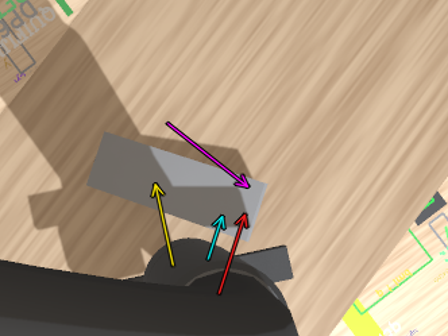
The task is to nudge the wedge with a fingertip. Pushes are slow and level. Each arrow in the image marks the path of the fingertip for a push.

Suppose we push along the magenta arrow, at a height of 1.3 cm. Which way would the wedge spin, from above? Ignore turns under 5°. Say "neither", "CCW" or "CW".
CW
